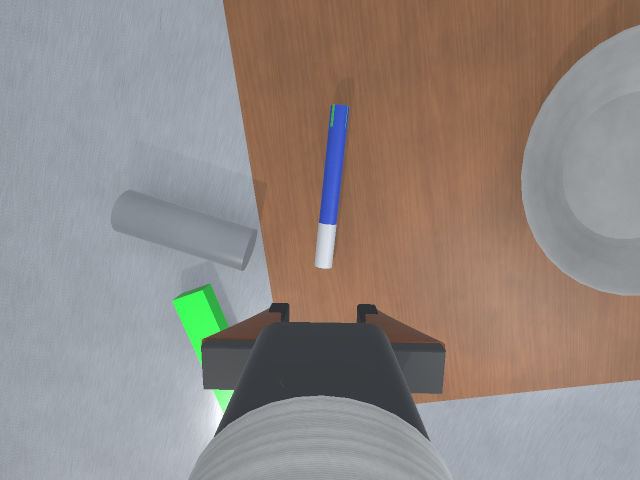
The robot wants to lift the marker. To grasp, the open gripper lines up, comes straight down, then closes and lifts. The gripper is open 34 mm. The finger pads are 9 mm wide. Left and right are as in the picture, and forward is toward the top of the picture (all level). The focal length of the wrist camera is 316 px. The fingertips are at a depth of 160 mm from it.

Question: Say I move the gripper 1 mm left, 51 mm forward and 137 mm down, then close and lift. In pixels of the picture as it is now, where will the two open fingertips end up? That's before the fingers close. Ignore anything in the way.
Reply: [304, 199] and [341, 200]

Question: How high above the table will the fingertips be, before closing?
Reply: 4 mm

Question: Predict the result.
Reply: It's held firmly, and lifts cleanly.
